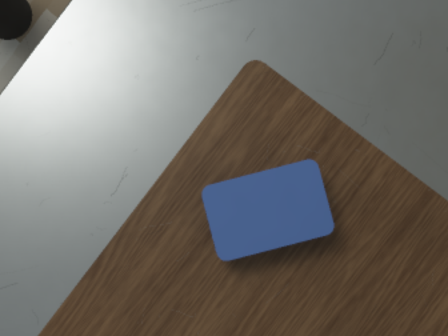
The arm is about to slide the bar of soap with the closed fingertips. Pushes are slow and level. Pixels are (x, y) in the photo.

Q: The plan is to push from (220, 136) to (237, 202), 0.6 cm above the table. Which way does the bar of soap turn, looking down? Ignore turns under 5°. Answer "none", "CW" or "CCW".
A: CCW
